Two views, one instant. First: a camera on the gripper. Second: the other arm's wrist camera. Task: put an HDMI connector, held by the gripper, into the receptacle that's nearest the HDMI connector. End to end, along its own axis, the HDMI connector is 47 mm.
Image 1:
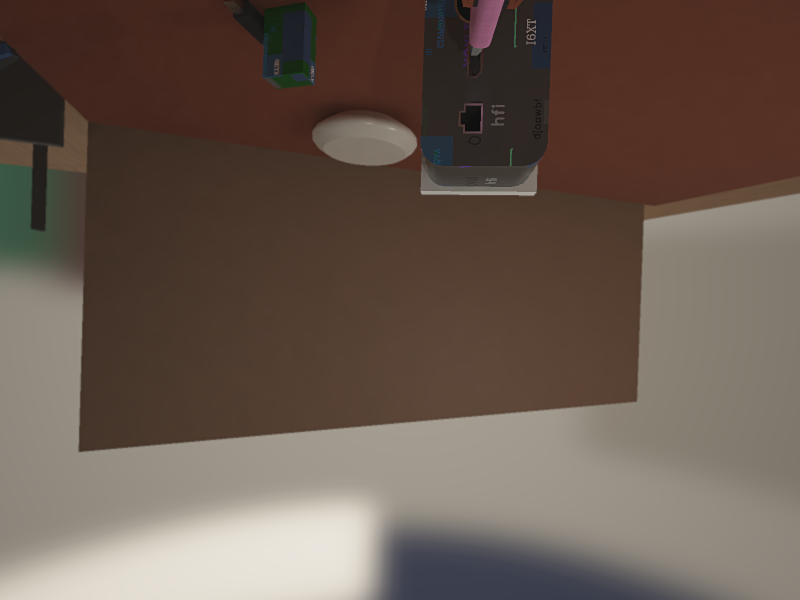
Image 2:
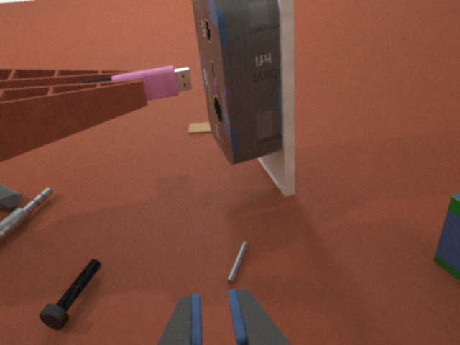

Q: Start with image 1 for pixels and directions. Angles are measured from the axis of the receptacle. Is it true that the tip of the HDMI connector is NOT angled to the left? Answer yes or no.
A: no

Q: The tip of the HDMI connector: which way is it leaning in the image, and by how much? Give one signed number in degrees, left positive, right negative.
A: 6°

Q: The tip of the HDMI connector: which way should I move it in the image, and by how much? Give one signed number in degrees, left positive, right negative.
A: -6°
